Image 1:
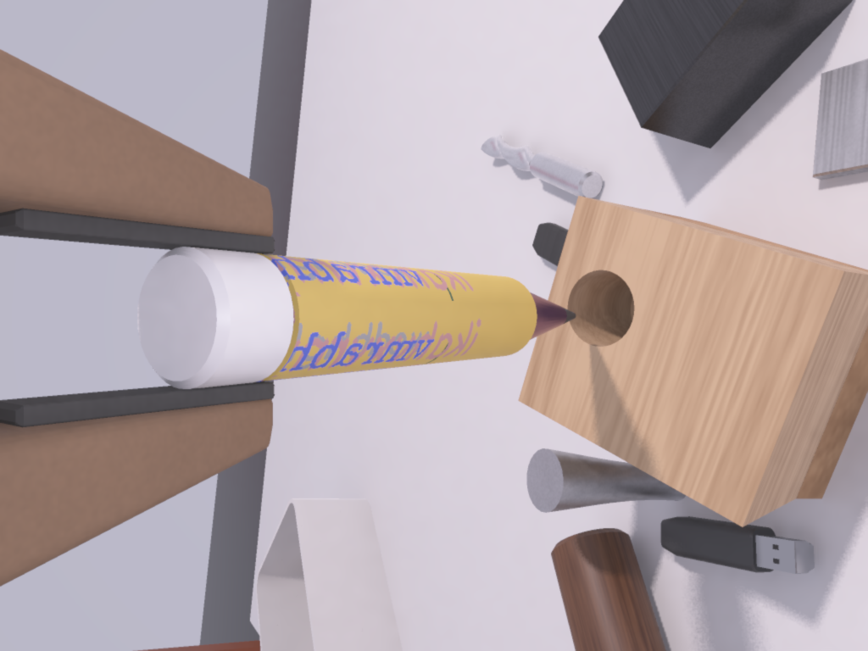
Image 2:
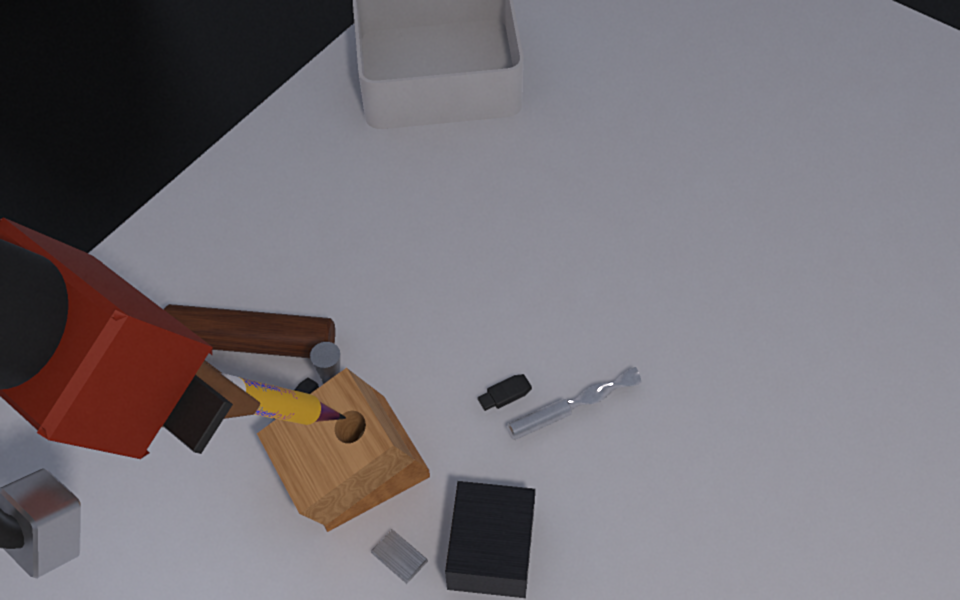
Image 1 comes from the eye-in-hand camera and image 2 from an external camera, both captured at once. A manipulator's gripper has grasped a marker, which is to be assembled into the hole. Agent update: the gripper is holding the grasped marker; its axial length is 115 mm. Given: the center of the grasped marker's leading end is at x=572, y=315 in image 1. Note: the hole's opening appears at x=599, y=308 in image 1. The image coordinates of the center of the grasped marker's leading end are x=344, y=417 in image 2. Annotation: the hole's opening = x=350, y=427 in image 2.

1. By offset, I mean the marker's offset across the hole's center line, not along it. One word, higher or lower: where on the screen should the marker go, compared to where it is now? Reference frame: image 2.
lower

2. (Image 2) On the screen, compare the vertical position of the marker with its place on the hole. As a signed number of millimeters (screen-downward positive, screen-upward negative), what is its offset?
-3 mm

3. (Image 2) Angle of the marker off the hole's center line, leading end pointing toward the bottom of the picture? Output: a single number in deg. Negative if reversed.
-9
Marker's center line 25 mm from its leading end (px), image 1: x=528, y=316
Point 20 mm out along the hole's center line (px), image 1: x=553, y=307
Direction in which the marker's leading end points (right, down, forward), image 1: [0.56, 0.00, 0.83]
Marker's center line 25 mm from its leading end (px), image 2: x=320, y=412
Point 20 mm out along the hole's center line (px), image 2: x=335, y=417
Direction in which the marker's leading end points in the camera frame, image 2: [0.42, 0.21, 0.88]
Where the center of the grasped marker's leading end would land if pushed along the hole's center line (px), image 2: x=350, y=421
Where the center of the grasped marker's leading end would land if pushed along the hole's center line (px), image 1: x=590, y=315
